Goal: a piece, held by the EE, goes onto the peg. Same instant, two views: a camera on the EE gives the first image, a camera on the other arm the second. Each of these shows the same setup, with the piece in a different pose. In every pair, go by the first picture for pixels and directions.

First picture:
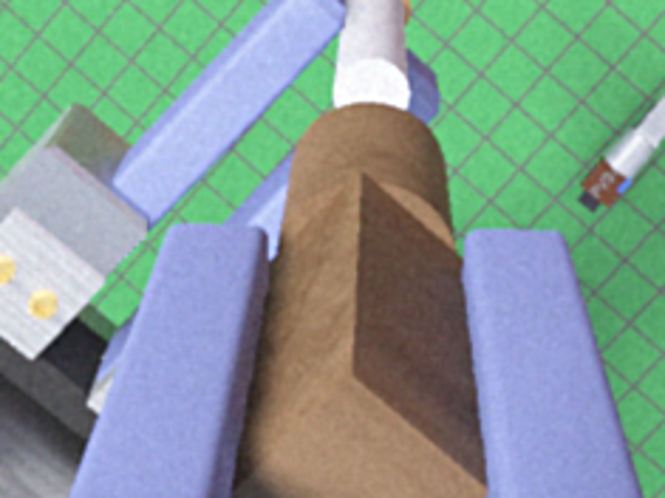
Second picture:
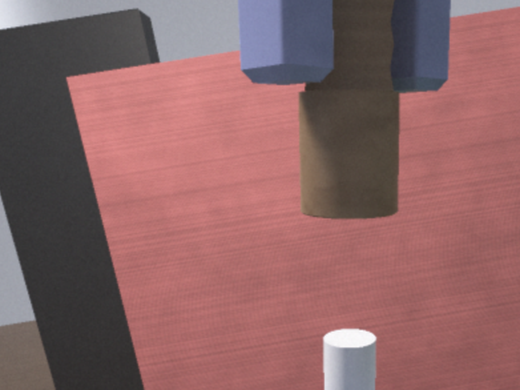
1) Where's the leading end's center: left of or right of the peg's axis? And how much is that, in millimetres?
0.0 mm
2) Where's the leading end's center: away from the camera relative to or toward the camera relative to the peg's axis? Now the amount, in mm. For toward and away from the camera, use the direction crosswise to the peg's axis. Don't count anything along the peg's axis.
0.0 mm
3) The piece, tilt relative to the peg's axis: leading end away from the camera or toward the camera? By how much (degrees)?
0°
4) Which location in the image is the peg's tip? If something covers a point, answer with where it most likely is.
(371, 94)

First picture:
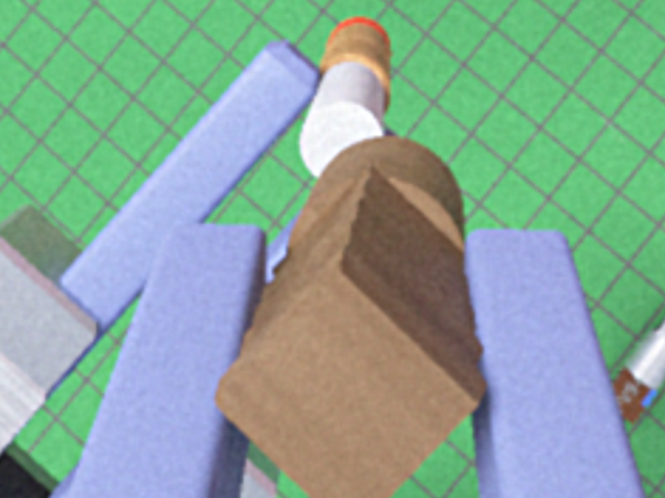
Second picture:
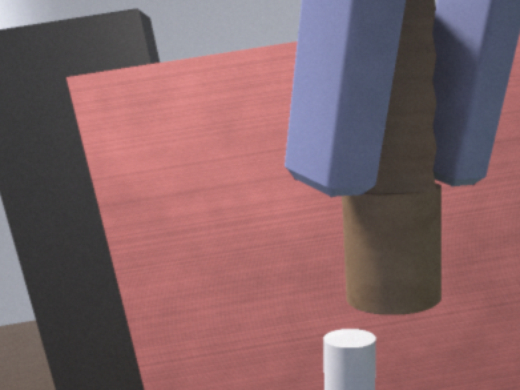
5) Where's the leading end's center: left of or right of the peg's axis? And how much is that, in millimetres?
Right, 5.3 mm
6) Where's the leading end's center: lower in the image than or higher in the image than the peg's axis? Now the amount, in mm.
Lower, 6.1 mm
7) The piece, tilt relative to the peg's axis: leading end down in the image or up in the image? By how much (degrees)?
0°
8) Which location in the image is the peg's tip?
(341, 143)

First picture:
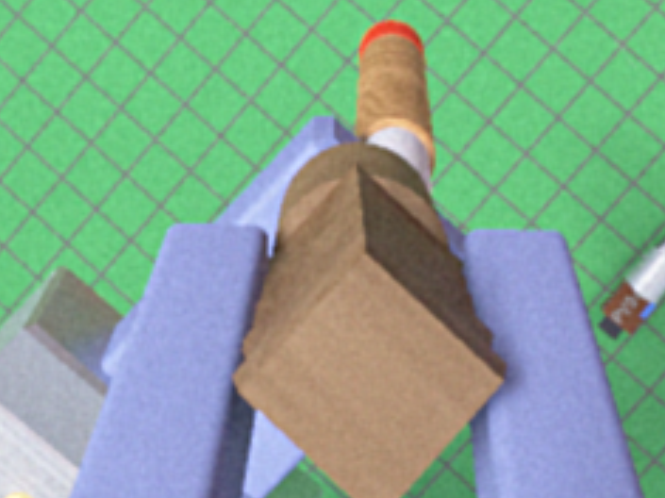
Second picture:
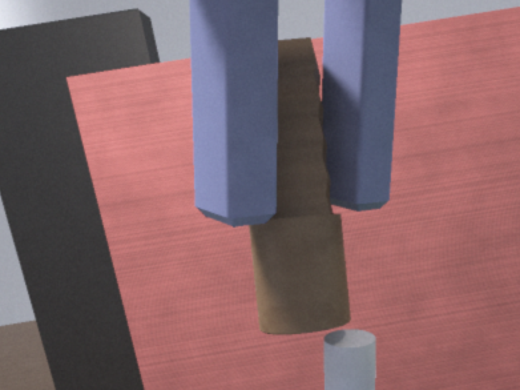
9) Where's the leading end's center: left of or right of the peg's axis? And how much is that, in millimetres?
Left, 4.6 mm
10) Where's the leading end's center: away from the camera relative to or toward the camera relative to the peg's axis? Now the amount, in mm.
Toward, 7.2 mm
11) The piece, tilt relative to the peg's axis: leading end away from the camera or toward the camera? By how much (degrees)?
Away, 11°
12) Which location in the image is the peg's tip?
(397, 275)

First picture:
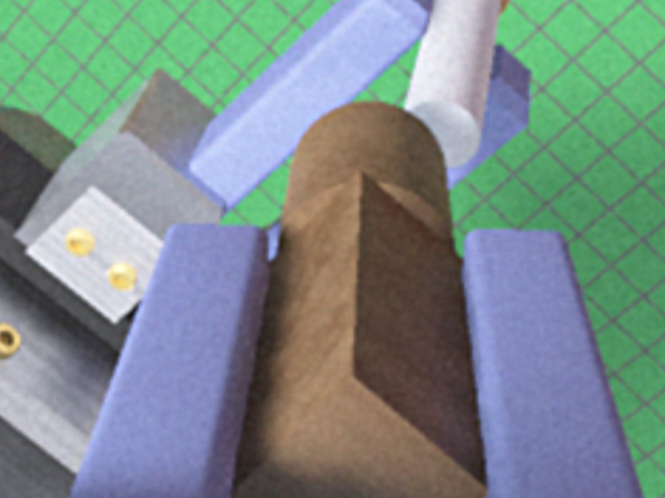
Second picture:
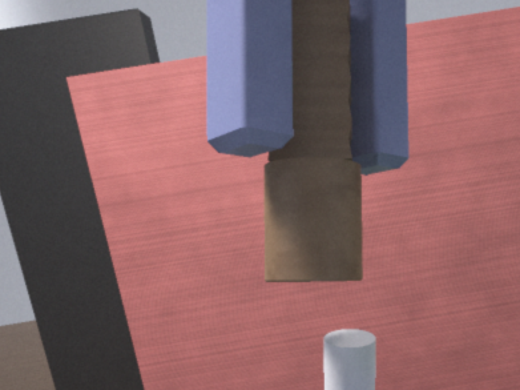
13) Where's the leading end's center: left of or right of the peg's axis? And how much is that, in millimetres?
Left, 6.7 mm
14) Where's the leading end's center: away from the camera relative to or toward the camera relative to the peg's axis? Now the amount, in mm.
Toward, 0.8 mm
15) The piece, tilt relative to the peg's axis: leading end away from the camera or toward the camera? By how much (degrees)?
Away, 13°
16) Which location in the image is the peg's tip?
(439, 135)
